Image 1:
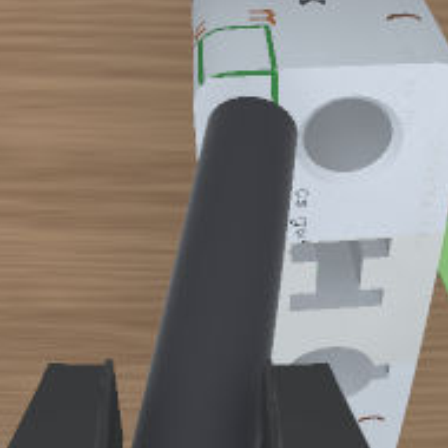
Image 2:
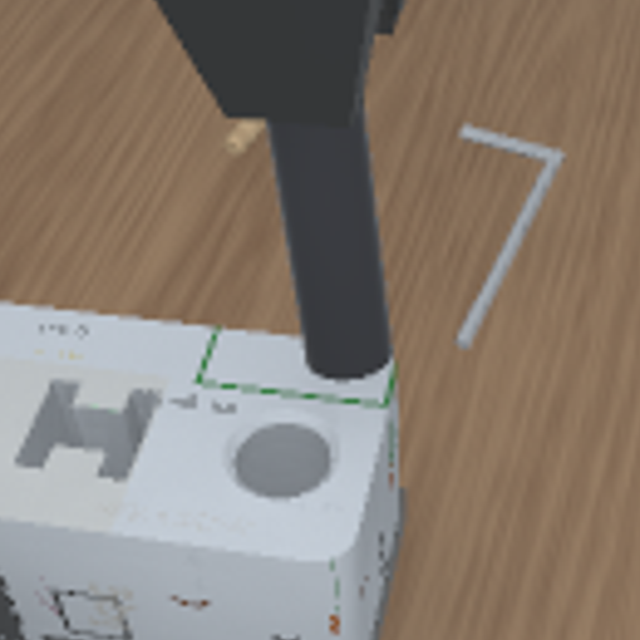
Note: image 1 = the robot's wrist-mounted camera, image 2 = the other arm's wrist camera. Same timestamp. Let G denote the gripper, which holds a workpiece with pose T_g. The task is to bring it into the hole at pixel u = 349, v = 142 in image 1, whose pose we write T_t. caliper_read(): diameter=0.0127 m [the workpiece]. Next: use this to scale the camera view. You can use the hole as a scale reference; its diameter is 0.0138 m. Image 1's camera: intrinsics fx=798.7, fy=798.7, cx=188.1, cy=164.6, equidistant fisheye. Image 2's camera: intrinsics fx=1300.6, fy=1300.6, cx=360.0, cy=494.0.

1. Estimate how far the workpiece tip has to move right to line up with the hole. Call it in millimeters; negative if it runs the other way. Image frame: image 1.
13
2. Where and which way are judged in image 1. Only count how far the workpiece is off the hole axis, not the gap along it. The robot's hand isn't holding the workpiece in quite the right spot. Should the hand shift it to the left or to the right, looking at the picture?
It should shift it to the right.
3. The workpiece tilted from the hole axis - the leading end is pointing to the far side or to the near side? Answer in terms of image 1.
Near side
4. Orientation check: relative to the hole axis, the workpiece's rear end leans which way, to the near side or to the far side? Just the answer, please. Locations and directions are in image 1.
Far side
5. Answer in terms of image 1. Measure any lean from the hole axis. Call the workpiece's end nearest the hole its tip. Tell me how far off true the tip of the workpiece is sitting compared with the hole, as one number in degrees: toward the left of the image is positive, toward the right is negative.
-11°
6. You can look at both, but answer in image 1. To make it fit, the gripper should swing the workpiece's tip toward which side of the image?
Left
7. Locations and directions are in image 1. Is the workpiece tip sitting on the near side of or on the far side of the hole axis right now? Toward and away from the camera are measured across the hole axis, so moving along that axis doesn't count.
Near side
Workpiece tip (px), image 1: (252, 131)
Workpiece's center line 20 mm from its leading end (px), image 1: (232, 243)
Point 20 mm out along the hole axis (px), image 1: (373, 233)
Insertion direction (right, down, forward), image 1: [0.00, -0.61, 0.79]
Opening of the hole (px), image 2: (282, 453)
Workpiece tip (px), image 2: (349, 355)
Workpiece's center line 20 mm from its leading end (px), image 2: (332, 231)
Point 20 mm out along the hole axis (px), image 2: (269, 353)
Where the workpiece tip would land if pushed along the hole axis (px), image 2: (351, 382)
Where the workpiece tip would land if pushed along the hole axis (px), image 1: (249, 108)
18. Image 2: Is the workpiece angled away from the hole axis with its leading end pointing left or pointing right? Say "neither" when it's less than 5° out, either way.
neither
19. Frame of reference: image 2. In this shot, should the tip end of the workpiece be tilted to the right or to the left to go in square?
It should be tilted to the left.
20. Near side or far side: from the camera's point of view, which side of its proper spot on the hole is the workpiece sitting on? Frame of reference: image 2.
Far side
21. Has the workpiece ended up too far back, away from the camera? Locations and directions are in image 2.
Yes
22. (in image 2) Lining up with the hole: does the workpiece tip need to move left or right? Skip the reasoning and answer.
Left
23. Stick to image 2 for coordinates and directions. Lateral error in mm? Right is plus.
11 mm
